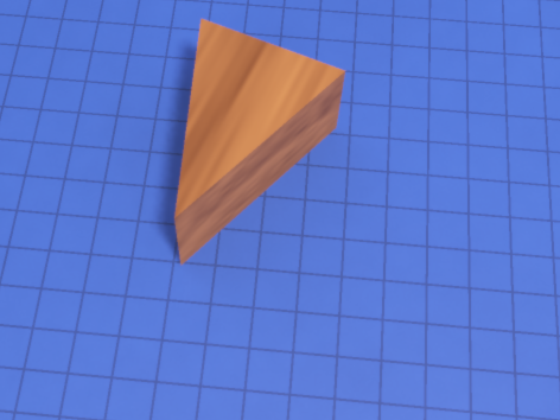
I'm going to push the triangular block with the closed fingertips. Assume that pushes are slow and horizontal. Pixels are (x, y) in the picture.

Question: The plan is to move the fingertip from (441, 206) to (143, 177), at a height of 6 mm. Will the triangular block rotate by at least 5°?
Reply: Yes
